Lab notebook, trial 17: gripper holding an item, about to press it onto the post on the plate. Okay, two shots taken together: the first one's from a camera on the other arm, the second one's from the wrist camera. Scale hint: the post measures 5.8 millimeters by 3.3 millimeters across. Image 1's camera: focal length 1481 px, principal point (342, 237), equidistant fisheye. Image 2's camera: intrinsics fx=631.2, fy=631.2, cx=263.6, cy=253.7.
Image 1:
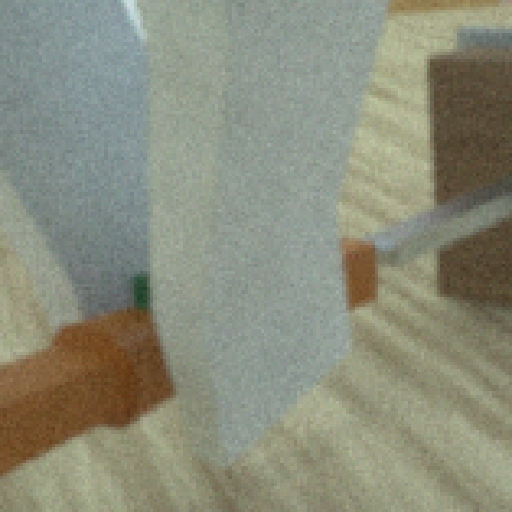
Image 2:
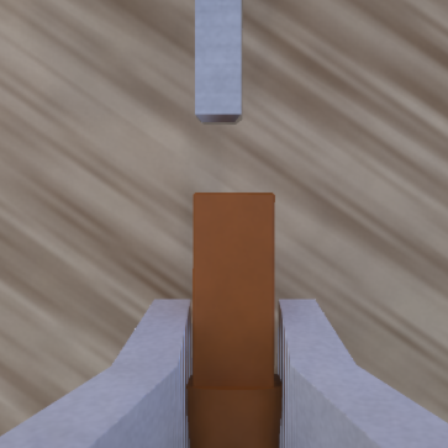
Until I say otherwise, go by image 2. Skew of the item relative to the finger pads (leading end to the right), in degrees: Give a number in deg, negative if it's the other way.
0
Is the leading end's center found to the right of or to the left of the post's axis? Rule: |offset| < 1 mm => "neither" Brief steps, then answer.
Leading end at (235, 194), post at (219, 123)
Gap along the axis ≈ 9.1 mm
Pushed straight on, it lands at (235, 121)
Its miss has a component of 16.7 px to the right
Scale that way ≈ 7.98 px/mm
Offset = 16.7 / 7.98 = 2.1 mm
Answer: Right
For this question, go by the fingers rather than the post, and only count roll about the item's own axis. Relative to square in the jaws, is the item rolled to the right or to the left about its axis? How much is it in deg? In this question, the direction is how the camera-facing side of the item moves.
4° left
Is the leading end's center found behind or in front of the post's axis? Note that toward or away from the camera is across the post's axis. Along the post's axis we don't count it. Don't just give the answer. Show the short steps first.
Image 2: leading end at (235, 194), post at (219, 123)
Image 1: leading end at (347, 265), post at (375, 254)
Let g be the gap along the axis, d the offset away from image 2's camera, and s the offset to the right in image 2
s ≈ 2.1 mm
In image 2 it looks 8.7 mm out along the axis: 0.98 g + 0.2 d = 8.7
In image 1 it looks -0.1 mm across the axis (down is positive): 0.87 d + 0.5 s = -0.1
Solving: g = 9.1 mm, d = -1.3 mm
Answer: In front
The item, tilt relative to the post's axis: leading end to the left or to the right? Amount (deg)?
0°
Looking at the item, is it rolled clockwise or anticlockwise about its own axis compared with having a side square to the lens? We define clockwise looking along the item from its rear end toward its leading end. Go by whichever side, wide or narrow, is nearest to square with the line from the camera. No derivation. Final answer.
Anticlockwise
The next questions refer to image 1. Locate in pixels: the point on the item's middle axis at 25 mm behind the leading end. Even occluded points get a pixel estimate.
(215, 323)
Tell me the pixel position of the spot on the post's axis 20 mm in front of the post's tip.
(280, 296)
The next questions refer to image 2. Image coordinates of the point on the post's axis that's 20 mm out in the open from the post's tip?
(218, 281)
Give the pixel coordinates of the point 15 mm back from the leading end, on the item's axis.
(235, 315)
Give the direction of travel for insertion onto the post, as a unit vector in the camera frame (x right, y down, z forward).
[0.00, -1.00, -0.01]
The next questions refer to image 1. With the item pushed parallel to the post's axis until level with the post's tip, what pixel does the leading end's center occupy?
(388, 247)
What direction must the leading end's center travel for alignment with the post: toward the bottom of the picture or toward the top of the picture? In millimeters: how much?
0.1 mm down
